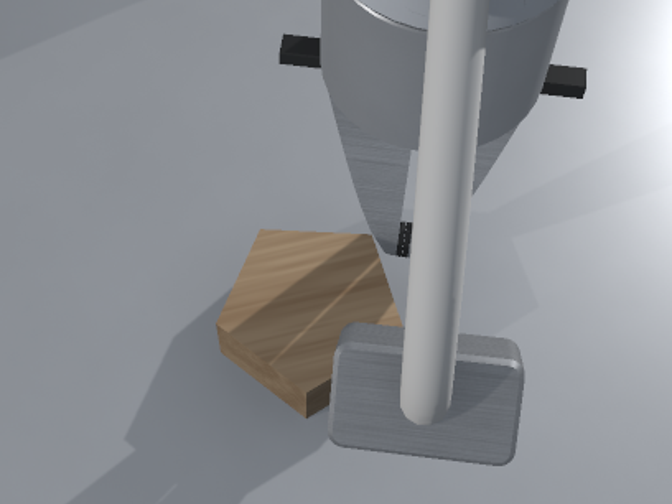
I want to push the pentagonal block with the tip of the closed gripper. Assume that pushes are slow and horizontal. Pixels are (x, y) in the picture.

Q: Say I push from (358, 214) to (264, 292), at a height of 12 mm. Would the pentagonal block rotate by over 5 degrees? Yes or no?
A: Yes
